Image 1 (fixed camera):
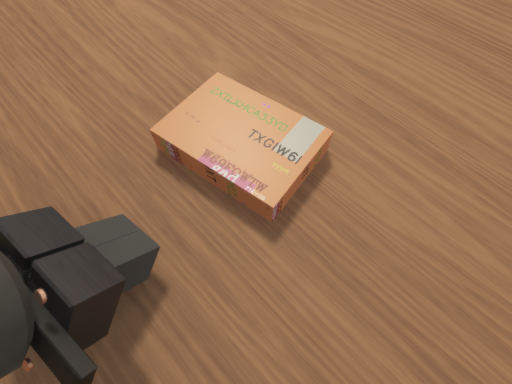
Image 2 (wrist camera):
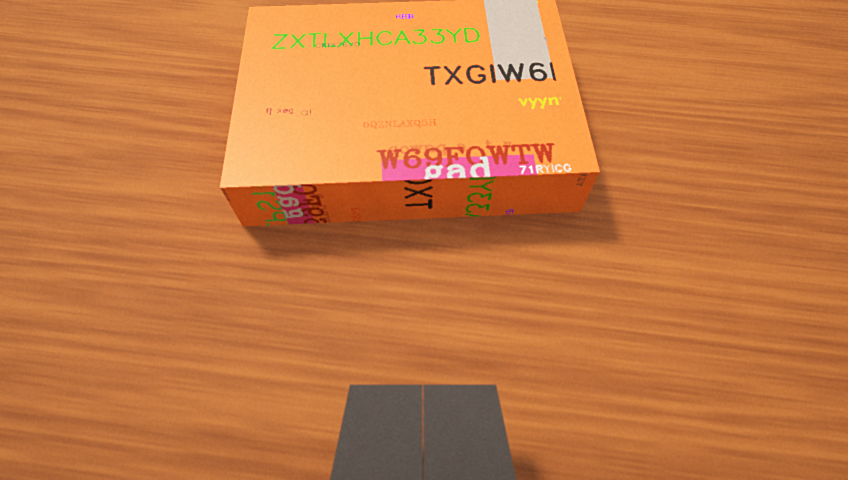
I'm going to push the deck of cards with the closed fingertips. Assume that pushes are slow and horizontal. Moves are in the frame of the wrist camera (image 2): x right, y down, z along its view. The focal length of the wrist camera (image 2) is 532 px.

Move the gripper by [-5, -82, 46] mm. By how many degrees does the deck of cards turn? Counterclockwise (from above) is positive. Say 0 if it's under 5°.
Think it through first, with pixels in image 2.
The push goes from [423, 426] to [406, 84].
In image 2, it goes mostly up.
The center of mass is at [407, 104]. Projected to the push's height, it's at [407, 99].
The push's line passes through the center of mass.
Pushing up, through the center of mass, slides it with almost no turn.
Answer: 0

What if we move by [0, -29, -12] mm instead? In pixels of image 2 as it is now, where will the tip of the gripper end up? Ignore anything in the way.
[422, 288]
